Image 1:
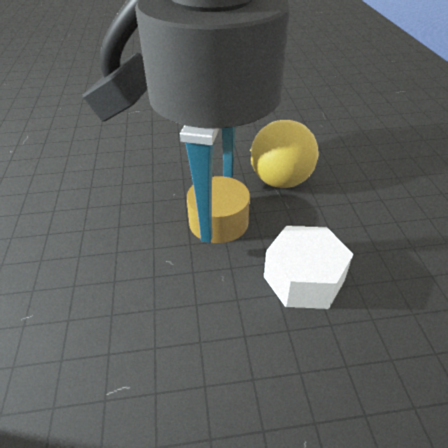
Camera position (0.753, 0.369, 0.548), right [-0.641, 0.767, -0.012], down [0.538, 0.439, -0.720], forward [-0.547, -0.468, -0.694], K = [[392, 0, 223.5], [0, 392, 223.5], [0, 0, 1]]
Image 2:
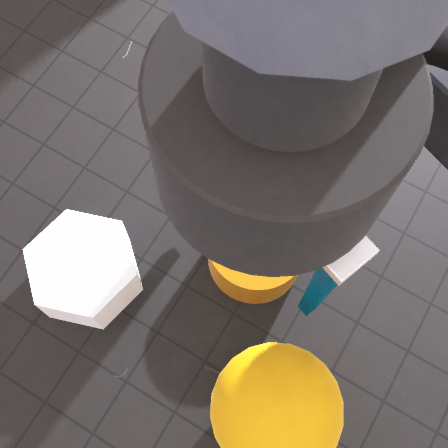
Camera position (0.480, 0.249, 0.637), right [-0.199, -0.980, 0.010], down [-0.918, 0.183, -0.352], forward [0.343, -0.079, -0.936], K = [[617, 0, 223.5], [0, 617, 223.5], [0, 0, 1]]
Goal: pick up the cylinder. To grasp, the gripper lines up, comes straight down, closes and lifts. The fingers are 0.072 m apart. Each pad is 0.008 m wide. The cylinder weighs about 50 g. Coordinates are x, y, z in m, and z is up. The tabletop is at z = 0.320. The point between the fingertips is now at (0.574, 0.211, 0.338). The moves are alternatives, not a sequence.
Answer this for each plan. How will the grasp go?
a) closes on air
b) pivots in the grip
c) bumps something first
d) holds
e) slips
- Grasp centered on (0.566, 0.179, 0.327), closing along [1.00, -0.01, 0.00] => a
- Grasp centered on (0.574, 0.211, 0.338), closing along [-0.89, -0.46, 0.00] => d
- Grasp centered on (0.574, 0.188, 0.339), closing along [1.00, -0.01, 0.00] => e
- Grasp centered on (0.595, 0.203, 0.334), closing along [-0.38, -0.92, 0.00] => e
